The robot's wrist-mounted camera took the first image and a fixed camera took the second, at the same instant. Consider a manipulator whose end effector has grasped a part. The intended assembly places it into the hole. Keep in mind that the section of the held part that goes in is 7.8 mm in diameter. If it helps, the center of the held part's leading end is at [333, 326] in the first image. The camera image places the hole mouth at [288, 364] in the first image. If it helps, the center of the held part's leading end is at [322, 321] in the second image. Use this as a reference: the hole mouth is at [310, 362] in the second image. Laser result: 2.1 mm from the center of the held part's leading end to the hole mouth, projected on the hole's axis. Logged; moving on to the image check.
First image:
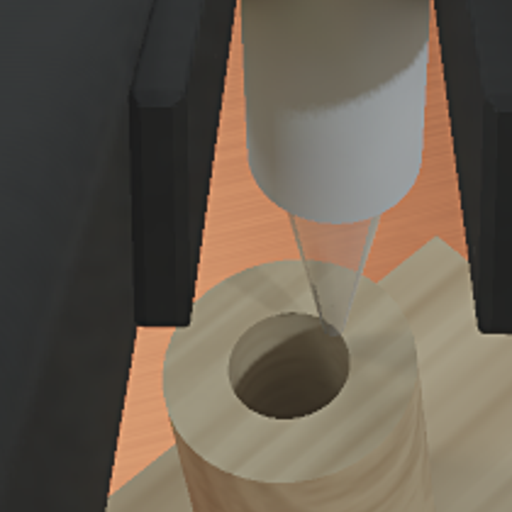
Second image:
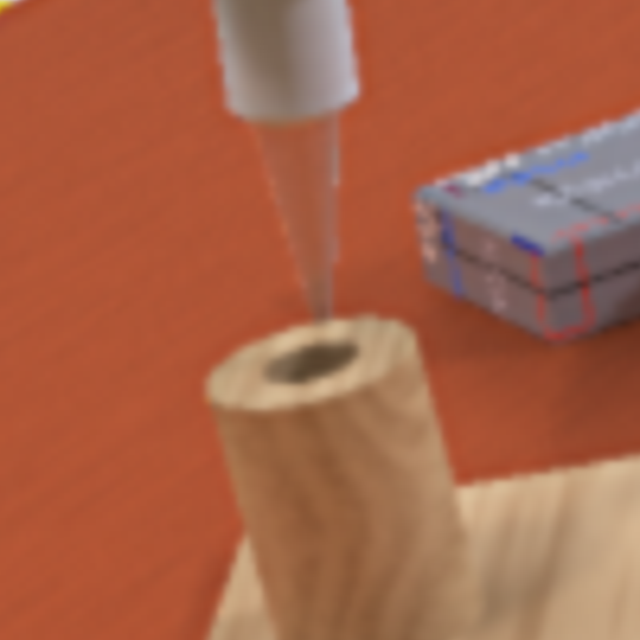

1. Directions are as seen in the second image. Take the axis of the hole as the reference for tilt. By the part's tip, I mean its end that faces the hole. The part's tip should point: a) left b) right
b
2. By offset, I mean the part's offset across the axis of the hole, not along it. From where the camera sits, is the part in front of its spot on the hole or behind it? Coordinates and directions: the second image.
behind
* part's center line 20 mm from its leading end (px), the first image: [334, 149]
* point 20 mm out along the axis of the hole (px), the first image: [253, 174]
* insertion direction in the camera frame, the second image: [0.26, 0.95, 0.18]
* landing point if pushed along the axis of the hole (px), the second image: [328, 344]
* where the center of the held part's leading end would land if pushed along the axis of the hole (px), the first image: [336, 344]
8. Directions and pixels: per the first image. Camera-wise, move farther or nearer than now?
Nearer
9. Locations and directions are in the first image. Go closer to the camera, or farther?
Closer.
